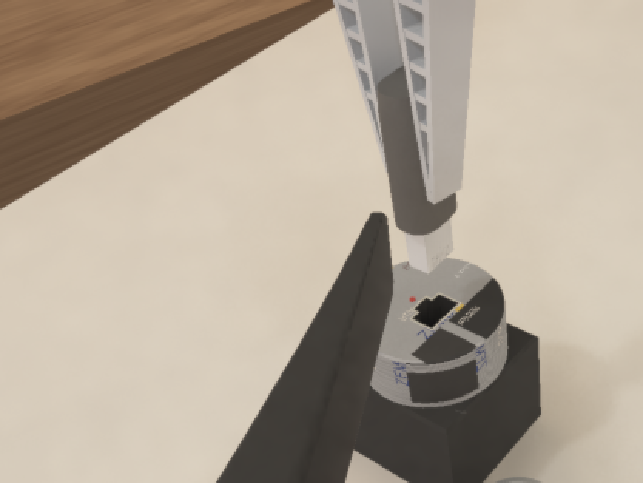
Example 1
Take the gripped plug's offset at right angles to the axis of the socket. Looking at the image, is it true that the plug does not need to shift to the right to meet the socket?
Yes
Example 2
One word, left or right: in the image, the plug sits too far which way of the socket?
right
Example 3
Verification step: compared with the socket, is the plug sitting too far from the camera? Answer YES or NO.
YES
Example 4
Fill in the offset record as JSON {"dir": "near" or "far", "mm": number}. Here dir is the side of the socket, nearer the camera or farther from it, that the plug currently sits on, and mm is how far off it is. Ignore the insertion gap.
{"dir": "far", "mm": 1.2}
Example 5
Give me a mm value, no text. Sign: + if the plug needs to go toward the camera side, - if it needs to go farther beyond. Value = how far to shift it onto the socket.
1.2
